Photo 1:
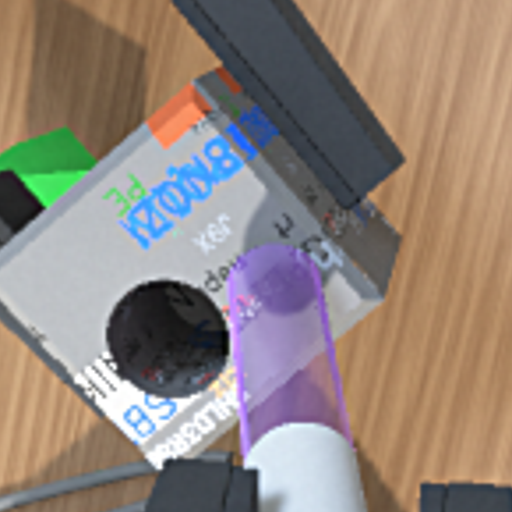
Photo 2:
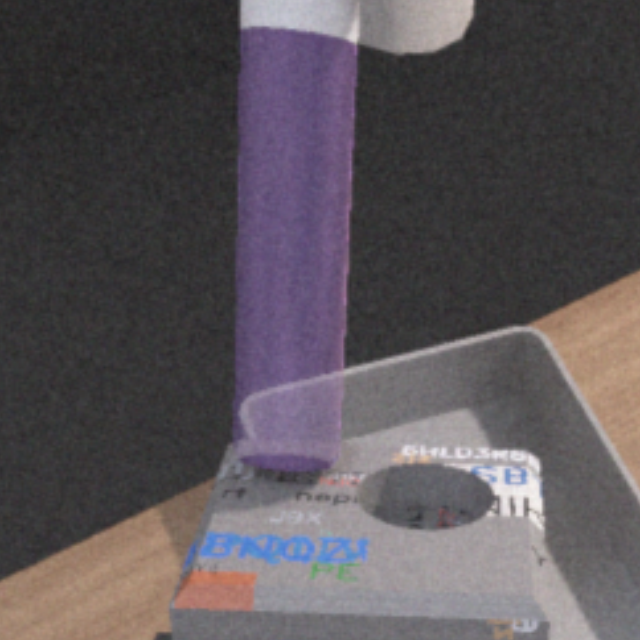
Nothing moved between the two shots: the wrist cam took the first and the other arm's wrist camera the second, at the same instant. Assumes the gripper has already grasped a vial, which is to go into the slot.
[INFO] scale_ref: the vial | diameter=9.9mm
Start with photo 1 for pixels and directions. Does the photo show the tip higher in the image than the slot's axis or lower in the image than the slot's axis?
Higher

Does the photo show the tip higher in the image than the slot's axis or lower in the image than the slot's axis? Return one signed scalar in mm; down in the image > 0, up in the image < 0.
-6.6

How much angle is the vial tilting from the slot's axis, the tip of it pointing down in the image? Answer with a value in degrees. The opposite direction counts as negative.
-15.4

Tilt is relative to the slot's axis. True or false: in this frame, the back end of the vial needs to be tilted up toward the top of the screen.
True

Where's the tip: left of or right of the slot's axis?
Right

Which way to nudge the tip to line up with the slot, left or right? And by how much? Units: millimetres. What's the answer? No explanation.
12.0 mm left
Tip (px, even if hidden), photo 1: (274, 282)
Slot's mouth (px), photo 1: (168, 340)
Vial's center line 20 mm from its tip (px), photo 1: (287, 374)
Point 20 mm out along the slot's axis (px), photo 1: (130, 387)
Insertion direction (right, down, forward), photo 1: [-0.05, -0.32, 0.94]
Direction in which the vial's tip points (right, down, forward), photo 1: [-0.21, -0.56, 0.80]
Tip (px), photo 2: (286, 462)
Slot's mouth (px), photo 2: (426, 494)
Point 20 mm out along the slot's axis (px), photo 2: (429, 293)
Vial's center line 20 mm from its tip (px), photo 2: (293, 245)
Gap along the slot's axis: 1.5 mm
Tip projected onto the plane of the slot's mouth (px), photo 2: (287, 476)
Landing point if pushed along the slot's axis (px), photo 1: (275, 279)

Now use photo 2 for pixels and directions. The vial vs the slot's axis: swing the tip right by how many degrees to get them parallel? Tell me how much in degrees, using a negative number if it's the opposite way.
3.9

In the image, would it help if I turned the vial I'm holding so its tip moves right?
Yes
